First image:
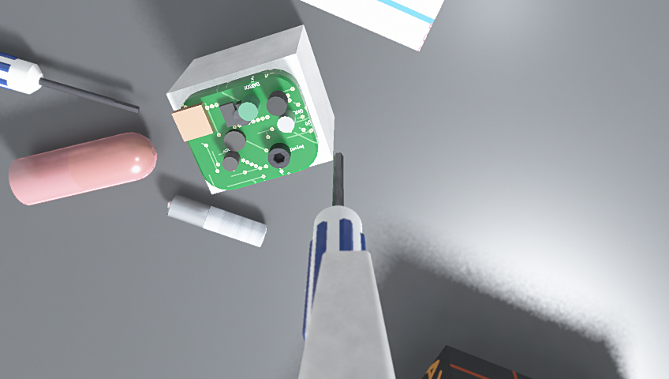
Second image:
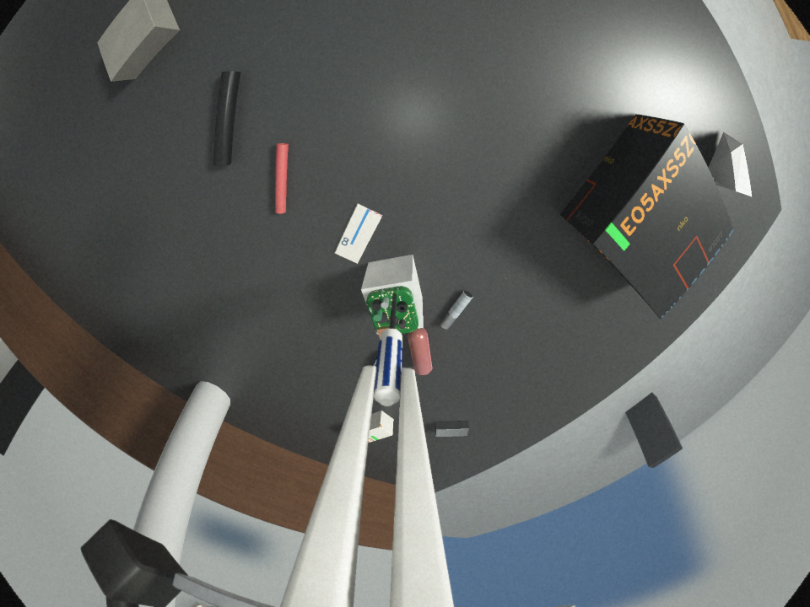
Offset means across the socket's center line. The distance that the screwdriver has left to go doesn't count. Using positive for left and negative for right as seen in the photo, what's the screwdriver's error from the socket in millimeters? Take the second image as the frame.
+6 mm
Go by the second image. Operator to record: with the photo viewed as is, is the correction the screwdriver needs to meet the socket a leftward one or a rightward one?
Rightward
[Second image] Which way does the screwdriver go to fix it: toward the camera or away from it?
Away from the camera, 20 mm.
